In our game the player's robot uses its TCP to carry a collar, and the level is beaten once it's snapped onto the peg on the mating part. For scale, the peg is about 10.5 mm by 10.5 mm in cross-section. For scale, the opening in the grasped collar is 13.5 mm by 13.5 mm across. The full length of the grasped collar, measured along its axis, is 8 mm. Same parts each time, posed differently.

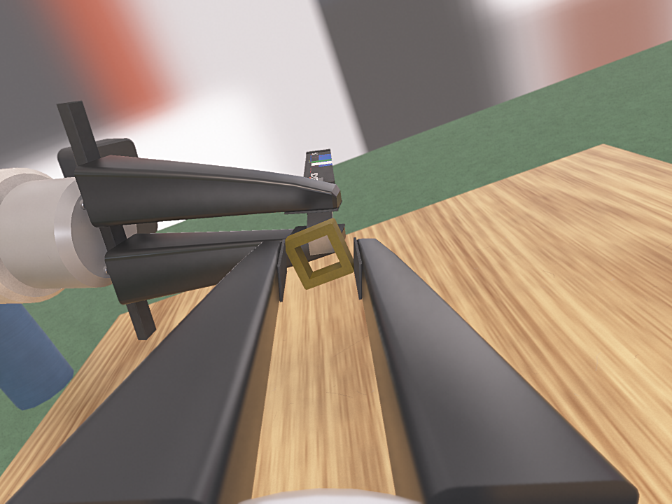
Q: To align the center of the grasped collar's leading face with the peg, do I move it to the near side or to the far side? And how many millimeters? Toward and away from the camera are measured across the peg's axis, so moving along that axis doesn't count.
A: 2.4 mm to the near side

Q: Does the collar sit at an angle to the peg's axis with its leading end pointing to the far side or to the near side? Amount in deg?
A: 3 deg to the far side

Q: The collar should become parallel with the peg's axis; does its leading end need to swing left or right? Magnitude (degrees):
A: 9 deg left

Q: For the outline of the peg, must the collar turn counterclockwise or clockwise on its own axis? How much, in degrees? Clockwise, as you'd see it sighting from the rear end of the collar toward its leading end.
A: 18 deg clockwise
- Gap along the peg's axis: 3.5 mm

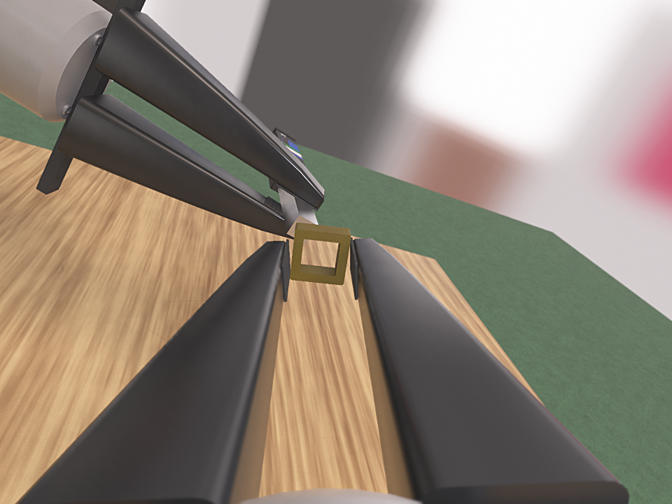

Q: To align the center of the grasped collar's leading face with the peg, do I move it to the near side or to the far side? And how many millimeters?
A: 4.4 mm to the far side

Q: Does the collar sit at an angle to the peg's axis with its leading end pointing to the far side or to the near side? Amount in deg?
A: 7 deg to the far side

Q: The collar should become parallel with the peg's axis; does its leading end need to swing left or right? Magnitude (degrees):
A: 7 deg left

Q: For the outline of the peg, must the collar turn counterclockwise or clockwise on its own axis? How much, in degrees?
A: 26 deg clockwise
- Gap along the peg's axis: 30.4 mm

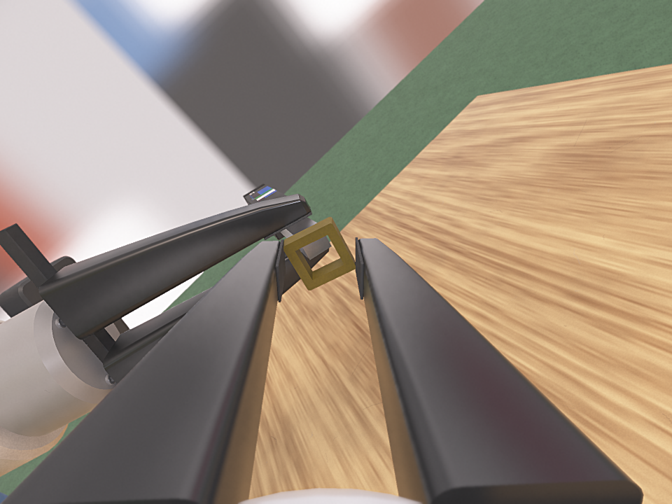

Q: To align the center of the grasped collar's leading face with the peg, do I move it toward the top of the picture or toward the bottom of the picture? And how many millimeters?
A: 1.9 mm up

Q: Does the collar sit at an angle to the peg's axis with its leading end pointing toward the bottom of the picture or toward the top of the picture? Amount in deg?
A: 10 deg up

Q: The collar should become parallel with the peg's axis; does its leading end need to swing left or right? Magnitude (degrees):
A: 15 deg left

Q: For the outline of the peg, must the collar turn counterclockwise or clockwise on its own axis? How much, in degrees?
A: 0 deg
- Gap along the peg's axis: 5.9 mm
